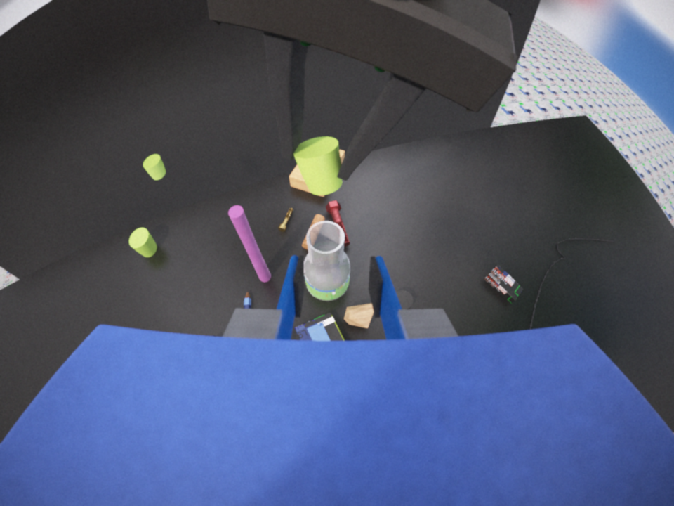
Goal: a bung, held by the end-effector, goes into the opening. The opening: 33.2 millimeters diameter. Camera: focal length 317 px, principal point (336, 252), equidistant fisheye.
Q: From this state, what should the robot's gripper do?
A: Tilt the bung's upper end 11 deg right and 17 deg towards the camera, pivoting on its leading end. Move the bung 2 mm left and 5 mm towards the camera. Then slide it straight in.
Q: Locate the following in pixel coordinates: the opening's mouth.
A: (325, 236)
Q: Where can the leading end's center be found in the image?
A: (325, 185)
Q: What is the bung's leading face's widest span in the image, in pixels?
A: 34 px
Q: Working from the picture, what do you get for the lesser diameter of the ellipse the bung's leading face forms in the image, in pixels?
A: 18 px
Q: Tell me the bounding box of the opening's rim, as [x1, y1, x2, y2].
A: [308, 222, 342, 251]
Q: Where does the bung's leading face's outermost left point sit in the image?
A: (309, 188)
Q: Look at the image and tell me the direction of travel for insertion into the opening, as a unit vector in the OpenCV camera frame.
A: [-0.01, 0.47, 0.88]
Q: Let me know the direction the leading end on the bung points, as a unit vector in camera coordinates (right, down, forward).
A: [0.19, 0.69, 0.70]
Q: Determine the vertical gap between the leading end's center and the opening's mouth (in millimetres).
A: 72 mm
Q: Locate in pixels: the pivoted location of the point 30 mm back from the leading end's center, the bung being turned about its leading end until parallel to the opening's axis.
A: (324, 158)
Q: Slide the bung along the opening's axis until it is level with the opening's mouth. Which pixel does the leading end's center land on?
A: (327, 232)
